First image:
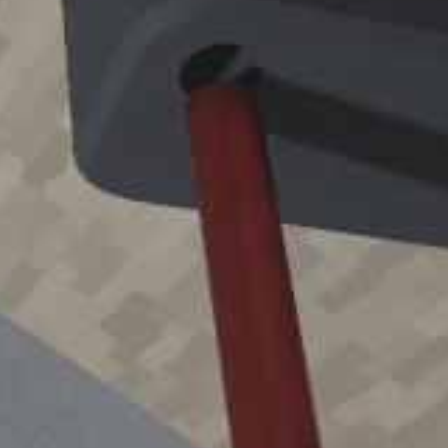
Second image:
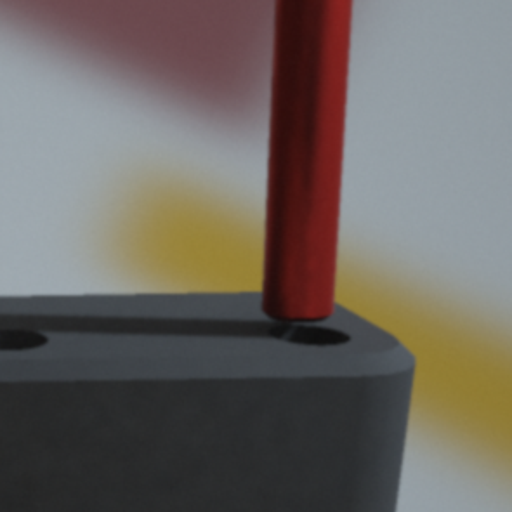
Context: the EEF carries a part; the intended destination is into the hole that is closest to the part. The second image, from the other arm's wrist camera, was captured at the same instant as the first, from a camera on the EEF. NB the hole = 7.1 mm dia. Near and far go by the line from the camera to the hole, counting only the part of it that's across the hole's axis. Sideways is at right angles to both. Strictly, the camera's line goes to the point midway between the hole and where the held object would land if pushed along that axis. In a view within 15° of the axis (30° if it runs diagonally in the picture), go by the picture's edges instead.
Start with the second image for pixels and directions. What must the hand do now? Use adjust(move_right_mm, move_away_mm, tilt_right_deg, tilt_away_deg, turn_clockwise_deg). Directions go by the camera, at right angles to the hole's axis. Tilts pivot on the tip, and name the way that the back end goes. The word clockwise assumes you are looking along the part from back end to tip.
adjust(1.2, -1.5, 2, -2, 0)
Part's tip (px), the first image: [220, 100]
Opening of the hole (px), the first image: [221, 74]
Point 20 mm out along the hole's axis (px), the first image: [254, 265]
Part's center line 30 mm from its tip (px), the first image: [271, 419]
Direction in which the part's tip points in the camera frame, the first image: [-0.05, -0.81, 0.59]
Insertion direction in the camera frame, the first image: [-0.05, -0.77, 0.63]
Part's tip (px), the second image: [296, 317]
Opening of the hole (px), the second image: [308, 334]
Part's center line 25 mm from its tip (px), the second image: [311, 33]
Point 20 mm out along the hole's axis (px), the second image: [330, 107]
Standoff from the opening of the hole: 1.2 mm
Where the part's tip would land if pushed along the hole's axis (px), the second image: [295, 329]
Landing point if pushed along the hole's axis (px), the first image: [218, 90]

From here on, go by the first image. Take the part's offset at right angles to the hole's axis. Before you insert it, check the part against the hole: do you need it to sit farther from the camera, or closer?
Closer

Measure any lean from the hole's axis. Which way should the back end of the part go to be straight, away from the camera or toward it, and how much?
Toward the camera, 3.1 degrees.
